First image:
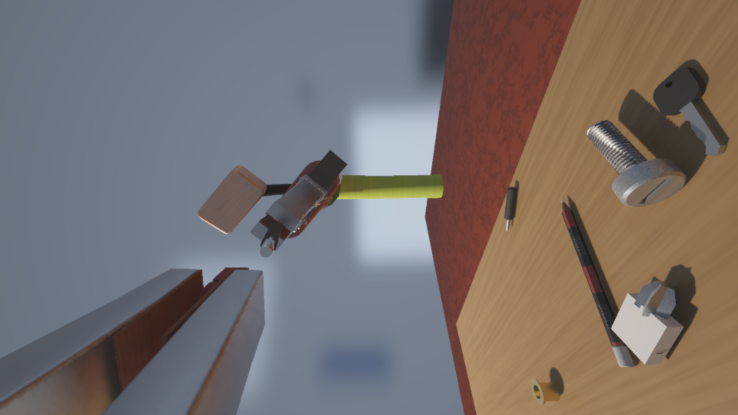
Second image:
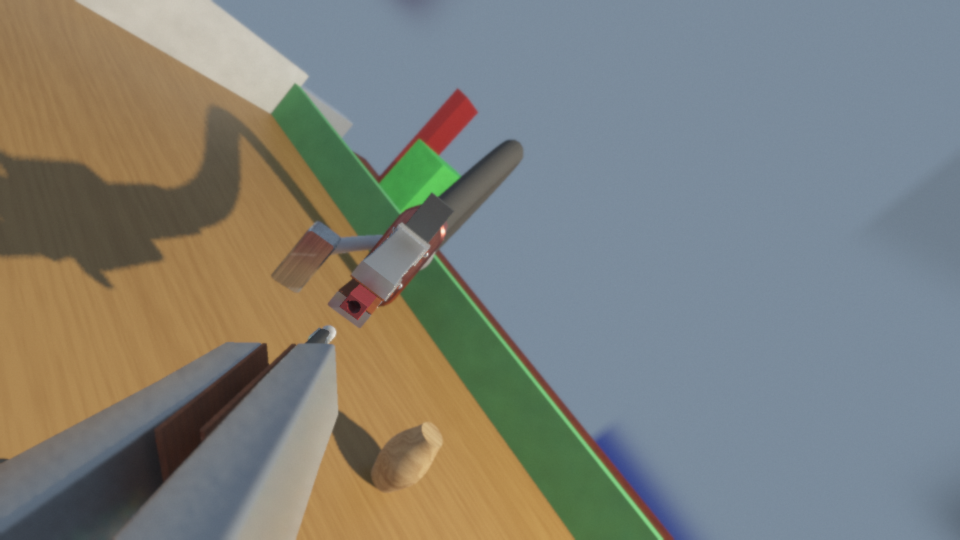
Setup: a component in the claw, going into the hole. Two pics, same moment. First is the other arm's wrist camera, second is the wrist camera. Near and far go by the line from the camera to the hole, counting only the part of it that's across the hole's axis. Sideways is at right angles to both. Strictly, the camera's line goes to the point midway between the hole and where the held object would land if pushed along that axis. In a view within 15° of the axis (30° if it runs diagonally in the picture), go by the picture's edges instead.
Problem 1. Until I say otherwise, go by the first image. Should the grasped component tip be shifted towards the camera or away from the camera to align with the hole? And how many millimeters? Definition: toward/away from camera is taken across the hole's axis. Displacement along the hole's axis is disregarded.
1.6 mm away
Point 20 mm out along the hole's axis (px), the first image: [255, 260]
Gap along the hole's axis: 29.6 mm
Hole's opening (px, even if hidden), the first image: [238, 279]
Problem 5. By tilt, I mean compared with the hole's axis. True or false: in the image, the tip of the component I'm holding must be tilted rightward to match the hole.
False
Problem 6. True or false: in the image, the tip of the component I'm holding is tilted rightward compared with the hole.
True
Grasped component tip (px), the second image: [328, 332]
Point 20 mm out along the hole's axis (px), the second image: [340, 321]
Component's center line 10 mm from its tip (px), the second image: [321, 339]
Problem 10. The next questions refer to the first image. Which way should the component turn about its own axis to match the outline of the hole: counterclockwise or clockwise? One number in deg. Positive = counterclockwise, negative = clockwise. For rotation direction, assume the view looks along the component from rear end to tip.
-18
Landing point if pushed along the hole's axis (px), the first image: [242, 278]
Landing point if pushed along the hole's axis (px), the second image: [350, 308]
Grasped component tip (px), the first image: [265, 252]
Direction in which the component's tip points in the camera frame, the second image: [-0.15, -0.09, 0.98]
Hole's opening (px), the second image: [353, 306]
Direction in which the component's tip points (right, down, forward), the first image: [0.21, 0.20, -0.96]
